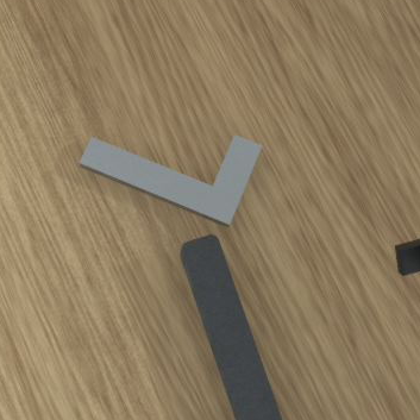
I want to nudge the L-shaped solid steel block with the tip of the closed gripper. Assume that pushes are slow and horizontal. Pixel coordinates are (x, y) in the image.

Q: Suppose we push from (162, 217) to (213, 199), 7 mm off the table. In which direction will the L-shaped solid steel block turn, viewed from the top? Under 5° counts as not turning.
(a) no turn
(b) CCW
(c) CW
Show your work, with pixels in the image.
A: In the image, it goes mostly right.
The center of mass is at (180, 178).
The push's line passes below the center of mass.
Pushing right, below the center of mass, turns it counterclockwise.
Answer: b
